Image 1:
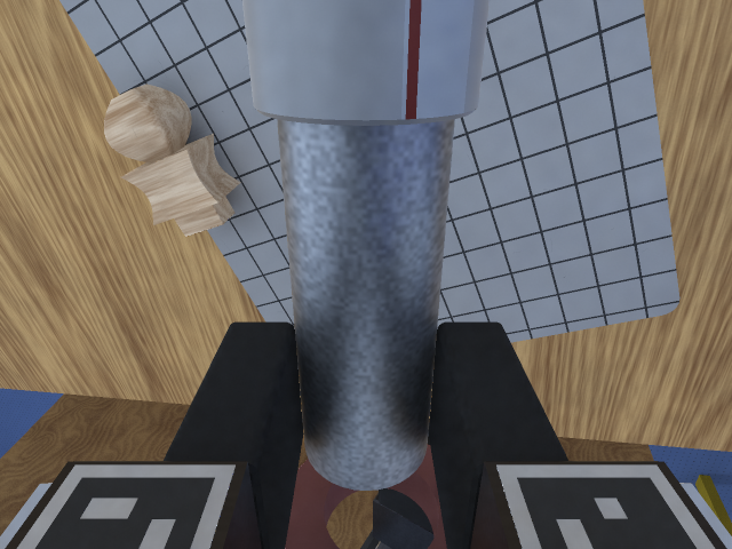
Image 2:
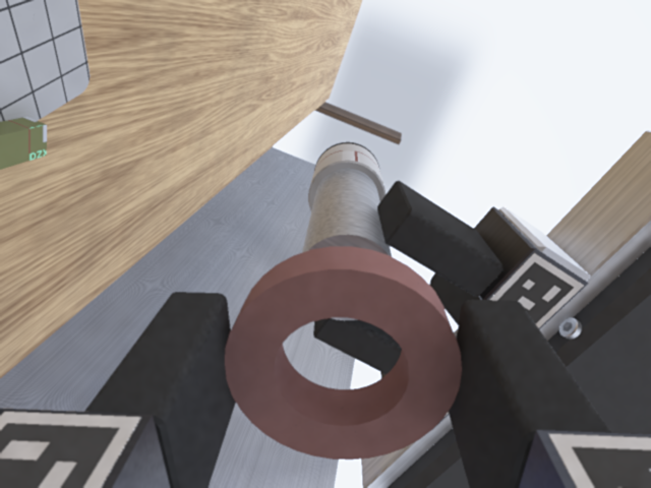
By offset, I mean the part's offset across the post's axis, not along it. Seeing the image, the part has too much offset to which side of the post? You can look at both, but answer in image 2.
The left
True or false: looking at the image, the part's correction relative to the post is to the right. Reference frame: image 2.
True
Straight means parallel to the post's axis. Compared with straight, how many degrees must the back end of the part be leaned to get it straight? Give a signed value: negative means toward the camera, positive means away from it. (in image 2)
+2°
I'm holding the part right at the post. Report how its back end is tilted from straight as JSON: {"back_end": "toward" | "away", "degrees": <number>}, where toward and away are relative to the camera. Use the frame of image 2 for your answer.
{"back_end": "toward", "degrees": 2}
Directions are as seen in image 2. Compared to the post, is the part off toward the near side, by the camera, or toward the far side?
Toward the far side, 3 mm.
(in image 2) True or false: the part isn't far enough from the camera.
False
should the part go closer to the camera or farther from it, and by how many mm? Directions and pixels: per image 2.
closer to the camera, 3 mm
